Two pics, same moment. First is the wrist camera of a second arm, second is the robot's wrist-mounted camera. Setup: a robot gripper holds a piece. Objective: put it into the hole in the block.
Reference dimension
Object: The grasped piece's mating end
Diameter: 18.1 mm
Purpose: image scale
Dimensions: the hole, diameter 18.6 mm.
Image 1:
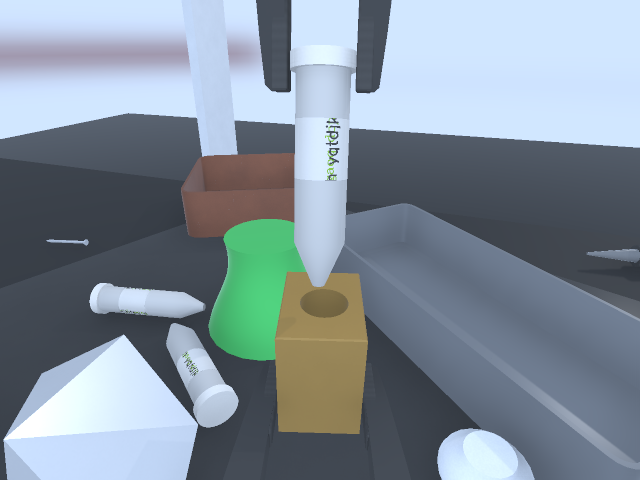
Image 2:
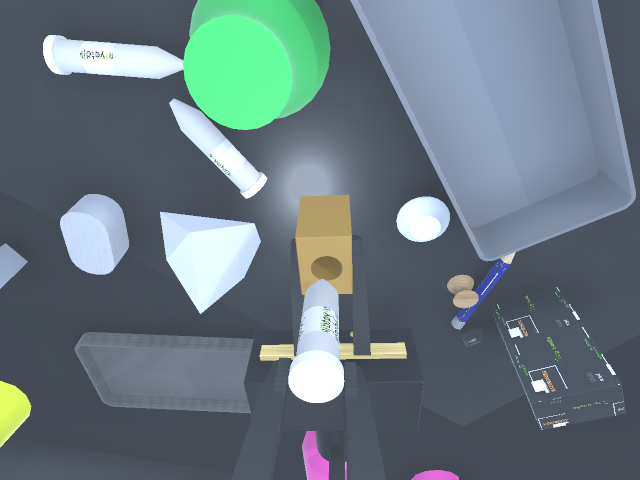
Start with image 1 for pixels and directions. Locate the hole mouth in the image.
[324, 302]
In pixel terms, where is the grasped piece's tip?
[318, 284]
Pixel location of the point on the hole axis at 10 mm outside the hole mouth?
[324, 280]
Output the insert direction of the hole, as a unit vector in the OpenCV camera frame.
[-0.02, 0.89, 0.45]
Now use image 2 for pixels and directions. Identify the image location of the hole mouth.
[326, 268]
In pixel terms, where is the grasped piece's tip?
[322, 282]
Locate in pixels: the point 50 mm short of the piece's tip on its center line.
[319, 336]
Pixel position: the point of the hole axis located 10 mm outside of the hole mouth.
[326, 280]
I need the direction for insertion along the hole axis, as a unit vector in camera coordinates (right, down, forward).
[0.03, -0.59, 0.81]
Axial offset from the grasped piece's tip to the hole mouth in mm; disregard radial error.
9.5 mm
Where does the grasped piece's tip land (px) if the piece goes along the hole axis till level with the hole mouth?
[322, 271]
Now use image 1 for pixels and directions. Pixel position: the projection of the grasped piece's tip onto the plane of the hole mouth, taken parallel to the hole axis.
[317, 305]
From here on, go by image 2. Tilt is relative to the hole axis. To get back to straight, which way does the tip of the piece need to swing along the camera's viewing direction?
Toward the camera
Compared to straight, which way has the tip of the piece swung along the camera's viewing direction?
Away from the camera
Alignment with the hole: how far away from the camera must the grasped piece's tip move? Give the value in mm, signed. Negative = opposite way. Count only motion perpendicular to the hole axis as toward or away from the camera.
-2.4
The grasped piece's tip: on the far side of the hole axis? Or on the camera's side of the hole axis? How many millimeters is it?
Far side, 2.4 mm
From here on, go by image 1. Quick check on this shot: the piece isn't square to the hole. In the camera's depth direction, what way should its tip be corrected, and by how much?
Away from the camera, 13.1°
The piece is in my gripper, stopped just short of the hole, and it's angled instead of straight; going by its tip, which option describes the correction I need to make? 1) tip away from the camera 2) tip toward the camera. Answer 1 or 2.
1
